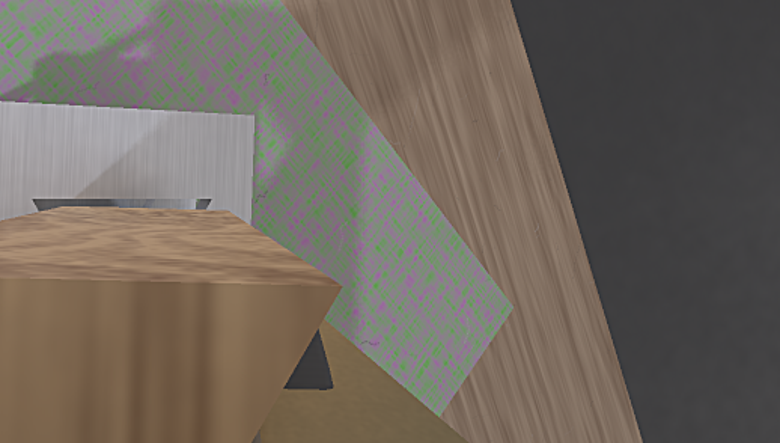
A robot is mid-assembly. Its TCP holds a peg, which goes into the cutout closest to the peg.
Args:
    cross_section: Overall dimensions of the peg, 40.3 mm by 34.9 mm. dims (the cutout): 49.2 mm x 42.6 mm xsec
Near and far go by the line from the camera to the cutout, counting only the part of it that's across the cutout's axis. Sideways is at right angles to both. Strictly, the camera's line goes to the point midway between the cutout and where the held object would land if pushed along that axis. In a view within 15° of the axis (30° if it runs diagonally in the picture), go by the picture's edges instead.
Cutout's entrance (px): (124, 254)
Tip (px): (144, 256)
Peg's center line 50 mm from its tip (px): (130, 284)
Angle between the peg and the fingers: 22°
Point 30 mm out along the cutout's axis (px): (171, 275)
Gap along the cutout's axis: 10.3 mm
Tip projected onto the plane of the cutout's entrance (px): (129, 249)
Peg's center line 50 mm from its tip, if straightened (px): (244, 298)

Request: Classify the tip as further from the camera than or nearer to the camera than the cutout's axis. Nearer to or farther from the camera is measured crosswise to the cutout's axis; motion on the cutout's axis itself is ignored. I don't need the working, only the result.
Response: Further

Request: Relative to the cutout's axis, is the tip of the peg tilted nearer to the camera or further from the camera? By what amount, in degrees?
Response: Further, 24°

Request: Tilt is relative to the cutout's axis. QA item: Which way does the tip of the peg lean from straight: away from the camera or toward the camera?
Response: The tip leans 24° away from the camera.
